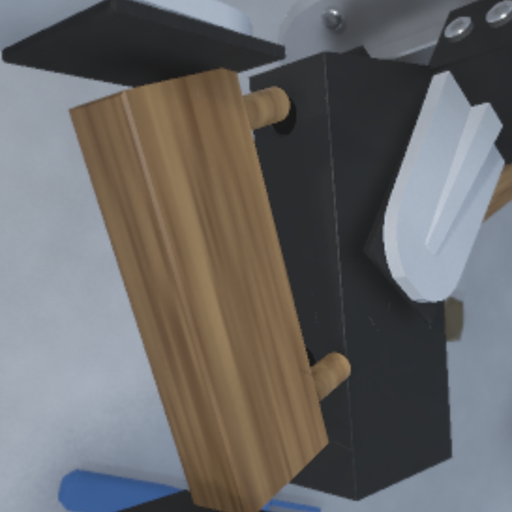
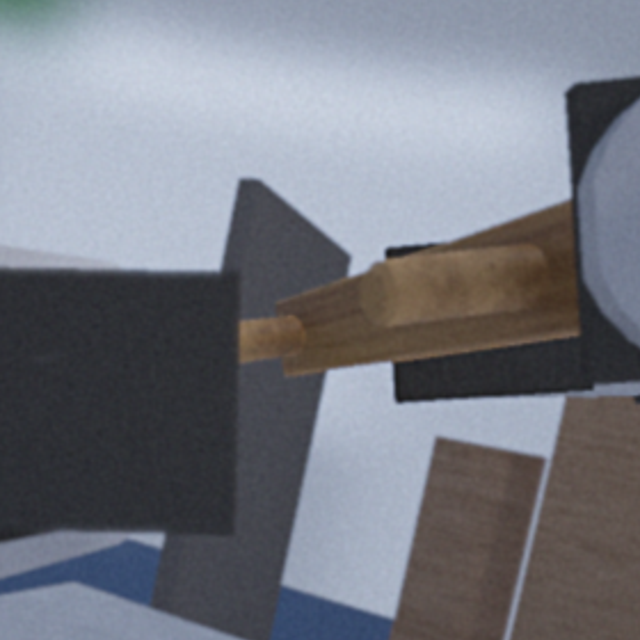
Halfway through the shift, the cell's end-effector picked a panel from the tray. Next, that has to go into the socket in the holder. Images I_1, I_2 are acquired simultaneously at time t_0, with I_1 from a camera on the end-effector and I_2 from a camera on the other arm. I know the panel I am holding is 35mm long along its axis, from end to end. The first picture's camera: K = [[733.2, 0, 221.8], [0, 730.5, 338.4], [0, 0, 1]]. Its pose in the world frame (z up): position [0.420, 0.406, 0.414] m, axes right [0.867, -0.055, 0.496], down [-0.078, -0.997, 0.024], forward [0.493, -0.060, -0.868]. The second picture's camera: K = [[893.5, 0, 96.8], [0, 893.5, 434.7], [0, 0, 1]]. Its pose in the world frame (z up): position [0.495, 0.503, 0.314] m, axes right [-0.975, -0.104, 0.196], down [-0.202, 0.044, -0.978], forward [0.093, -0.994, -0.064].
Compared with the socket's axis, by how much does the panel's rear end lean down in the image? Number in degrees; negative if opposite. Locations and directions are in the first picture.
14
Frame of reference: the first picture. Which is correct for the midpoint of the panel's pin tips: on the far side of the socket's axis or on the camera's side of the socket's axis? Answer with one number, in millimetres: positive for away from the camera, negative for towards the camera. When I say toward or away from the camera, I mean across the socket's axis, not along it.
-10
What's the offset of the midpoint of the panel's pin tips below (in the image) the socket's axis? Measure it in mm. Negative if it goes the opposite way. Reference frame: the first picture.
0
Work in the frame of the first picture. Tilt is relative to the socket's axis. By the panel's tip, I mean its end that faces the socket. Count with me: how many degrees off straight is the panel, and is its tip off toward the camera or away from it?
9 degrees, away from the camera.
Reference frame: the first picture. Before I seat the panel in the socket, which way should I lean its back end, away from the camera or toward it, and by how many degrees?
Away from the camera, by 9 degrees.
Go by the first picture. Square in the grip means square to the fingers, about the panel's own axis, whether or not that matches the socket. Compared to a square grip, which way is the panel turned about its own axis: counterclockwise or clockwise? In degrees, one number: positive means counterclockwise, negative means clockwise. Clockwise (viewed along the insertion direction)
2
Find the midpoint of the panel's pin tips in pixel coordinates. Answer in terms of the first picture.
[310, 241]
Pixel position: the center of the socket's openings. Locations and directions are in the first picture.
[291, 243]
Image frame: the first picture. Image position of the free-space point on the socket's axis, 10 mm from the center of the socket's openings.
[248, 247]
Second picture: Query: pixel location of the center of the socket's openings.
[199, 424]
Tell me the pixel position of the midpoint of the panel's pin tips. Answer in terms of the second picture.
[261, 327]
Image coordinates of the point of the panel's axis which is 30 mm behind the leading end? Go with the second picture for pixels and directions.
[525, 295]
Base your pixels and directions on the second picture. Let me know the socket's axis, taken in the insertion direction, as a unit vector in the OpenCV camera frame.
[-1.00, -0.02, 0.03]
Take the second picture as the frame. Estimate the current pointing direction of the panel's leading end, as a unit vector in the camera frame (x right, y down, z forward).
[-0.97, 0.14, -0.21]
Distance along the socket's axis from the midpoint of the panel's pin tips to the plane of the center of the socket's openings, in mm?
6 mm
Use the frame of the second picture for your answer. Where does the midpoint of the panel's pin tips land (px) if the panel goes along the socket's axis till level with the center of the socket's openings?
[202, 326]
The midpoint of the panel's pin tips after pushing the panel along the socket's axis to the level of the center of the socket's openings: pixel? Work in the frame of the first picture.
[334, 238]
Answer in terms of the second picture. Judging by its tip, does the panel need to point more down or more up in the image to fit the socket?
up
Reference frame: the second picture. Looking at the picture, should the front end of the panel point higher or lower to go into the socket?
higher
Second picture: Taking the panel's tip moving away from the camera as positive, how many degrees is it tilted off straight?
-15°
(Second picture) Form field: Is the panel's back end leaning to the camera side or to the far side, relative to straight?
The back end leans 15° to the far side.
